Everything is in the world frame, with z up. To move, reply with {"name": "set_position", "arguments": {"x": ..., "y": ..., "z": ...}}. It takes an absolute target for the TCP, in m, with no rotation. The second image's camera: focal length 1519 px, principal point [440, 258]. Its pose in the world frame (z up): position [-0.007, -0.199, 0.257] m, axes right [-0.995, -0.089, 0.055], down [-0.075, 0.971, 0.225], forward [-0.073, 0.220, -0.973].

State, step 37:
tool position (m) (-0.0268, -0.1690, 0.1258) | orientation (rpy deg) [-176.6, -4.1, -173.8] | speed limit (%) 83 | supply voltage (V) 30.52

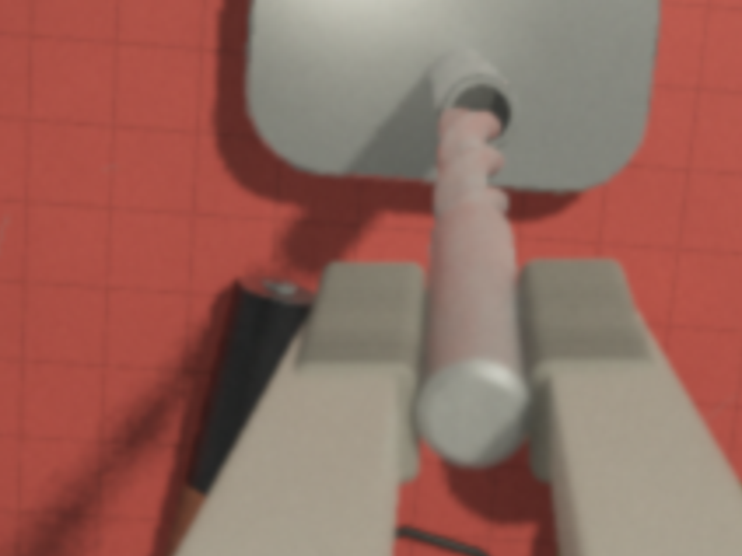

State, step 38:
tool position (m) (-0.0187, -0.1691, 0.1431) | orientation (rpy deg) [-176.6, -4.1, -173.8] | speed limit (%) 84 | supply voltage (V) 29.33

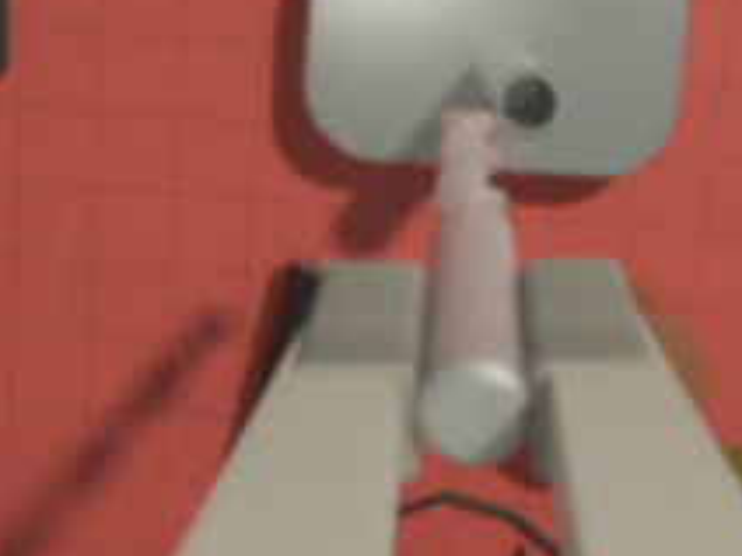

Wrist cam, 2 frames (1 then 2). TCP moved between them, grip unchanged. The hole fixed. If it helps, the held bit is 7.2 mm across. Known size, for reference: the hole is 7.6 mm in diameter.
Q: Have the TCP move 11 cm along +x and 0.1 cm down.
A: {"name": "set_position", "arguments": {"x": 0.0913, "y": -0.1691, "z": 0.1421}}
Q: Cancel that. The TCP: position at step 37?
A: (-0.0268, -0.1690, 0.1258)
